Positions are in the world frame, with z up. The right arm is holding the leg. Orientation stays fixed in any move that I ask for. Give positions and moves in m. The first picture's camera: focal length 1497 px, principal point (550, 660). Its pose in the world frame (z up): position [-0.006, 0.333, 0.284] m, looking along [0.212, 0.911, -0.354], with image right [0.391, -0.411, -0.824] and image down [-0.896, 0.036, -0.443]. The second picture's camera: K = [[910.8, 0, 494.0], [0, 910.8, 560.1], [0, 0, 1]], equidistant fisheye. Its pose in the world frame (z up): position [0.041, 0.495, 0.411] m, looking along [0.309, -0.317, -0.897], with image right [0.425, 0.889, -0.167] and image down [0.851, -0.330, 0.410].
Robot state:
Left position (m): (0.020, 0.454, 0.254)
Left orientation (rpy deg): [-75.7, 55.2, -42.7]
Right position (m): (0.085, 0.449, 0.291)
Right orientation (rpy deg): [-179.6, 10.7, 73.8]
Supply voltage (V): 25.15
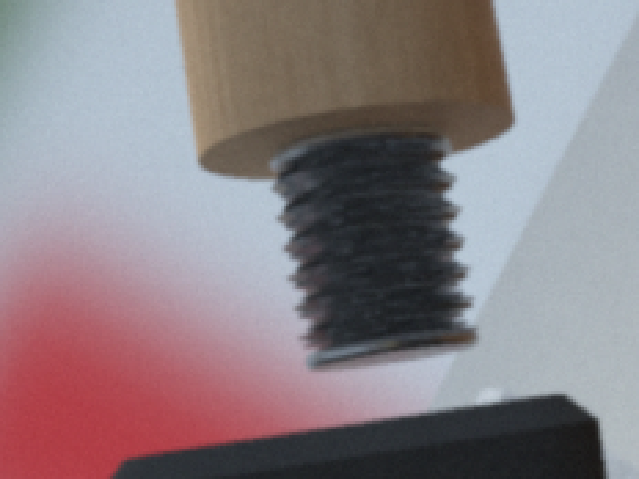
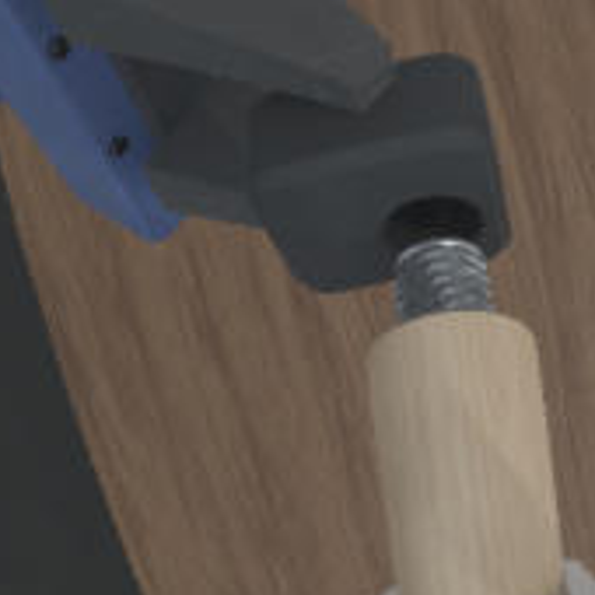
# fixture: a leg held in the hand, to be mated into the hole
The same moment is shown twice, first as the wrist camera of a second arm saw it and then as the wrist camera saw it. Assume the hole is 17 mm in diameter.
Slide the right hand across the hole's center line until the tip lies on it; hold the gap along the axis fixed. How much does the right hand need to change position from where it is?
(-0.001, 0.001, 0.002)
